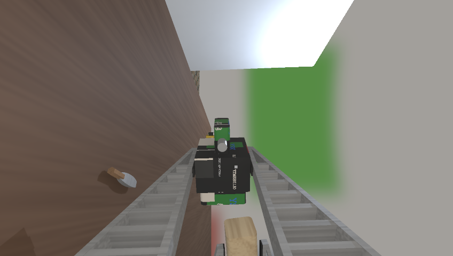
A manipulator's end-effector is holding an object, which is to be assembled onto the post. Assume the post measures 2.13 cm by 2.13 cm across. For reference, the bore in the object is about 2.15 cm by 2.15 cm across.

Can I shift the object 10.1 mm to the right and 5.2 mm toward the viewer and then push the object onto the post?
Not yet. Tilt the object's rear end 3 degrees to the left and 4 degrees away from the viewer, pivoting on its leading end. Roll it 5 degrees anticlockwise, as seen from its rear end. Then make that move, and slide it straight on.

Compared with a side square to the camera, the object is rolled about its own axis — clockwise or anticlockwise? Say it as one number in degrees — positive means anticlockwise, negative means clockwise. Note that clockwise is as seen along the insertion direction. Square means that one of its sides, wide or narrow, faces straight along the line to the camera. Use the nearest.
0

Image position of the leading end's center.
(223,192)

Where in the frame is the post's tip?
(239,226)

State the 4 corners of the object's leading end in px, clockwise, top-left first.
(203,181), (242,180), (246,204), (200,205)

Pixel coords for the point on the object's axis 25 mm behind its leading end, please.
(222,160)

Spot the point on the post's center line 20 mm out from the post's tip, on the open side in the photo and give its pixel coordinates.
(238,201)

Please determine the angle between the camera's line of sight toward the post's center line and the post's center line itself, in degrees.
53

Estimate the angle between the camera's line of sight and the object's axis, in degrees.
57

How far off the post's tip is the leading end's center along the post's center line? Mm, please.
25.5 mm

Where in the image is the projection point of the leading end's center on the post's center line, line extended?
(237,194)

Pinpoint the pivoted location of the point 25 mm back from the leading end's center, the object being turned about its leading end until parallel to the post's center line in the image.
(220,159)

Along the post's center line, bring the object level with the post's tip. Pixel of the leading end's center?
(225,223)
